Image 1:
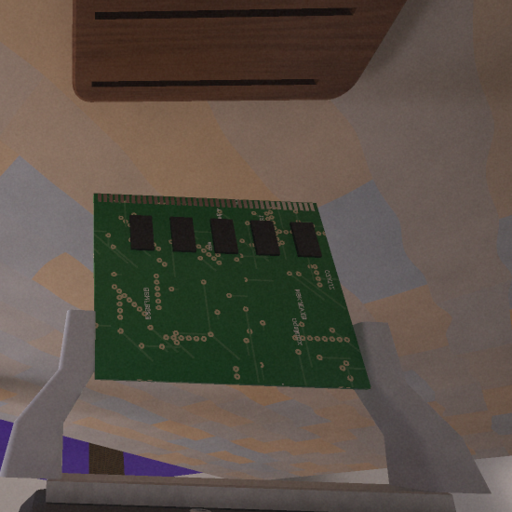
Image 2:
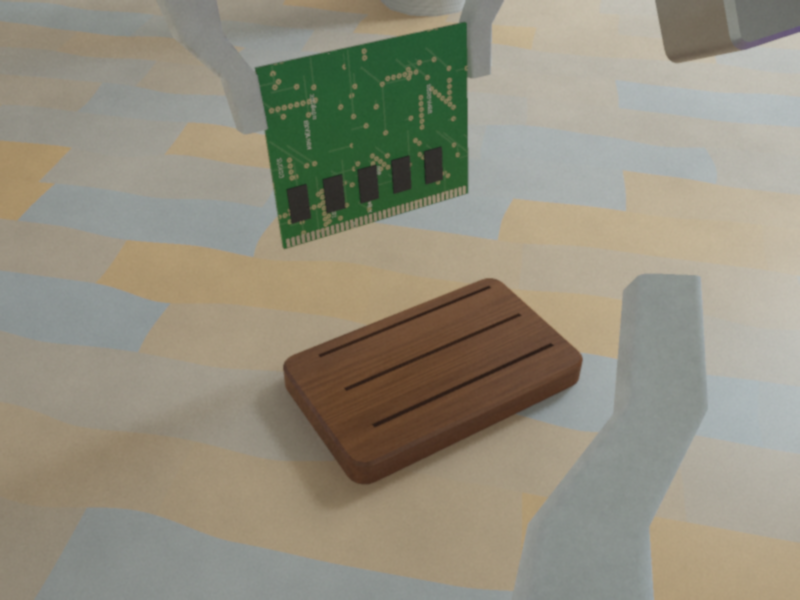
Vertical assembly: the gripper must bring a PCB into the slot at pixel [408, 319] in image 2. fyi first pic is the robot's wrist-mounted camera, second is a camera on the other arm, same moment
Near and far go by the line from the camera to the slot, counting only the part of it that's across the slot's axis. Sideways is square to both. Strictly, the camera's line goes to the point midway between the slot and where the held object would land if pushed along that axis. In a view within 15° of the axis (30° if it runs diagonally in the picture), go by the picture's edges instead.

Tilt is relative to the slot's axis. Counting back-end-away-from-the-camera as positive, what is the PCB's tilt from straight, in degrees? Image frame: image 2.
6 degrees

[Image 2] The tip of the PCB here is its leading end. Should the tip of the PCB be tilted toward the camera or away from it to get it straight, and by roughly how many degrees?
Away from the camera, 6°

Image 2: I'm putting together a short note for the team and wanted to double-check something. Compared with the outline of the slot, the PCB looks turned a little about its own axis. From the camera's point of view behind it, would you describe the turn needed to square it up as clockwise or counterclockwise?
Counterclockwise

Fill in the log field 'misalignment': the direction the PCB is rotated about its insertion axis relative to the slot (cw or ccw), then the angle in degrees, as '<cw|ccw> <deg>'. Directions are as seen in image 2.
cw 3

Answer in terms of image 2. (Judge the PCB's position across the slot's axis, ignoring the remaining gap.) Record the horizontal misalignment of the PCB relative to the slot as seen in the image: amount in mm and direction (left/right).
11.6 mm left

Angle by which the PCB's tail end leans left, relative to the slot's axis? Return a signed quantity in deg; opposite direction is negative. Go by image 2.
4

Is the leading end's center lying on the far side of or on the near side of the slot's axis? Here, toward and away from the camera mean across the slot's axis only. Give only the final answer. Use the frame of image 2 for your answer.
far side
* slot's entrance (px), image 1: [203, 83]
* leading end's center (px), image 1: [204, 199]
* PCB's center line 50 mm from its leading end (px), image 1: [223, 326]
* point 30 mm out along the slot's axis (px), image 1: [219, 133]
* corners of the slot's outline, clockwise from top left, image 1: [96, 81], [315, 78], [312, 84], [95, 87]
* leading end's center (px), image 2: [379, 219]
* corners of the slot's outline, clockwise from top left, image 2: [321, 353], [486, 286], [488, 289], [323, 356]
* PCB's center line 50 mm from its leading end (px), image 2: [369, 95]
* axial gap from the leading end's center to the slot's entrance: 36.1 mm
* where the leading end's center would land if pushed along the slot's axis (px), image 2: [380, 291]
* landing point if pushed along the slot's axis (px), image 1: [189, 138]

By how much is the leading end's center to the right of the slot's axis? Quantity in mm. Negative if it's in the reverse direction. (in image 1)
-9.5
